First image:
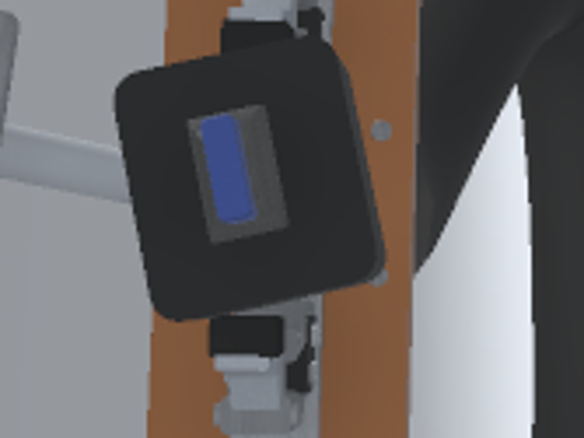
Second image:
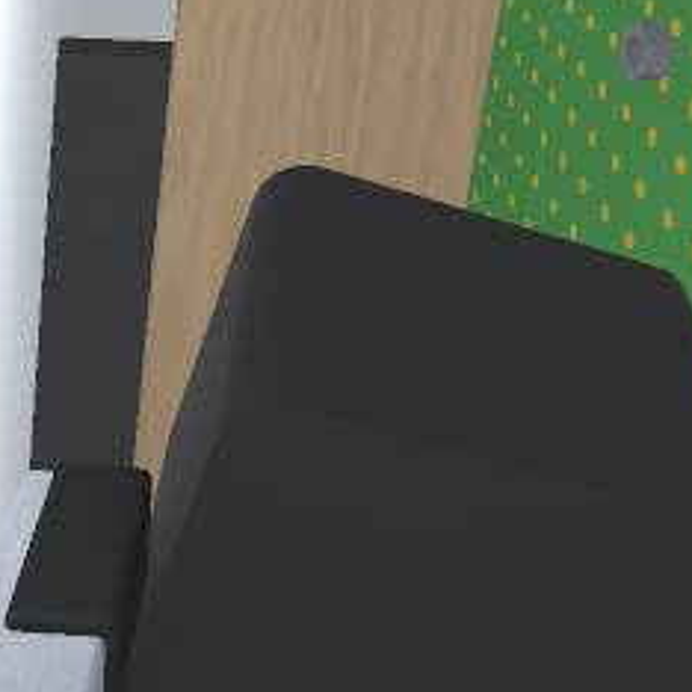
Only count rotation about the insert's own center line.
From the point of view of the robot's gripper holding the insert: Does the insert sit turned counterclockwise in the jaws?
No
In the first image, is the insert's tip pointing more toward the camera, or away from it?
Toward
